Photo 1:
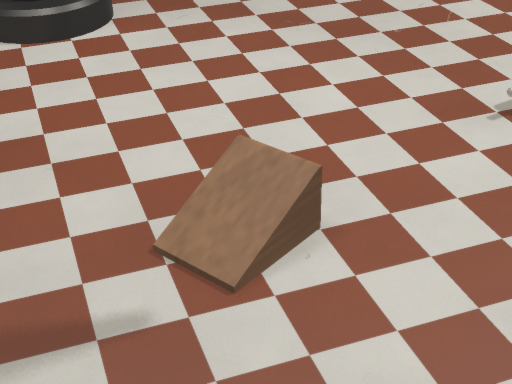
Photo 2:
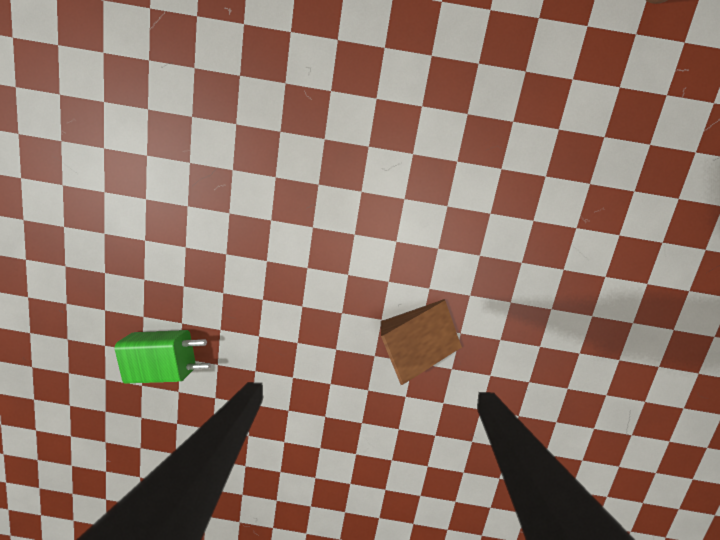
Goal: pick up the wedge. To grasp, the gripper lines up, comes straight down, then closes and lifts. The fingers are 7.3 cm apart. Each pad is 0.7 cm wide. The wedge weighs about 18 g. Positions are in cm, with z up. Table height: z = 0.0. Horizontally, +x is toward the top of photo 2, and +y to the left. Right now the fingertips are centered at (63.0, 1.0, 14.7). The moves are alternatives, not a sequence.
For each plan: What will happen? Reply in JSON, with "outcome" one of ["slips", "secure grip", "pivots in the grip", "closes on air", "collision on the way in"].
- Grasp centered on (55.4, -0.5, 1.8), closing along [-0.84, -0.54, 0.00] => {"outcome": "closes on air"}
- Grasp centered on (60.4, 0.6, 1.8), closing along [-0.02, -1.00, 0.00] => {"outcome": "slips"}
